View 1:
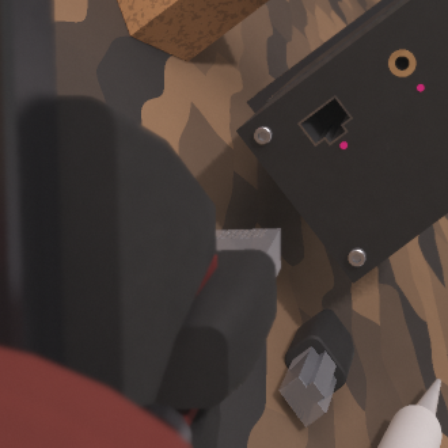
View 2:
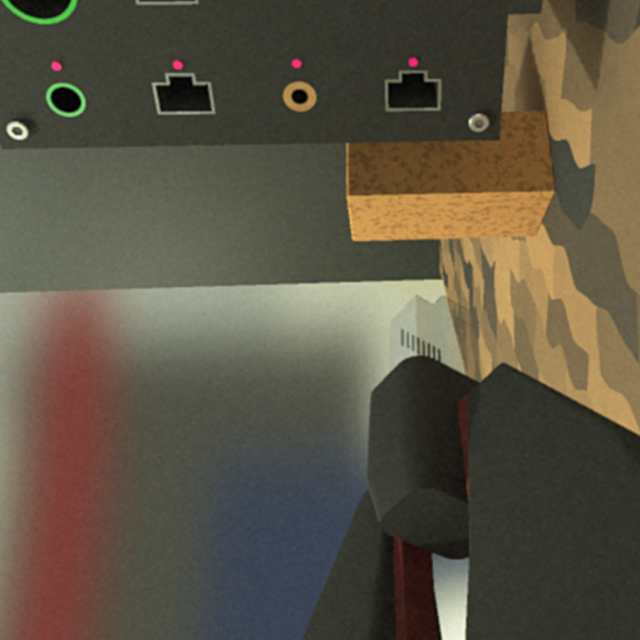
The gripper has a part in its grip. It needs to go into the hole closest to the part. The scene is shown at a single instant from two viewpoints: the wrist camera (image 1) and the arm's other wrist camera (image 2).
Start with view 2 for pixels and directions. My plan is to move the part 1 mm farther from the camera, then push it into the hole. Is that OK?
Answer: Not yet. Twist the part 36.2 degrees counterclockwise, as seen from its tail end. Then make that move, and guide it straight in.

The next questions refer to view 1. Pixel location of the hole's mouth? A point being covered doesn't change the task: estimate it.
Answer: (325, 120)

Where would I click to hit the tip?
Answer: (245, 248)

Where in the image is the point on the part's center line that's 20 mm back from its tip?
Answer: (209, 307)

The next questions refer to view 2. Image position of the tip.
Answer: (433, 323)

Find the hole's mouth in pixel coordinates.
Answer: (413, 95)

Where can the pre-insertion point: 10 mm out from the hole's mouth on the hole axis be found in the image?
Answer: (415, 114)

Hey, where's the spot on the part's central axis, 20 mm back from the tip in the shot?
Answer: (437, 426)

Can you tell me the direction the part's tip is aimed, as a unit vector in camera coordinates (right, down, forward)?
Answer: [-0.04, -0.55, 0.83]

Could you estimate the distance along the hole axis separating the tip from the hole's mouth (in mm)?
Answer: 81

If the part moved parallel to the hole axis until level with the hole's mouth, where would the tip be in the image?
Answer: (412, 91)

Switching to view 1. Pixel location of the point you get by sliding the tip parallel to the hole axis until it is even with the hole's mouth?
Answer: (328, 123)

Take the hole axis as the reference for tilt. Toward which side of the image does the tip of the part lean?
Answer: Left

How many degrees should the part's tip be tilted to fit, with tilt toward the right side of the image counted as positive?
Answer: 1.7°
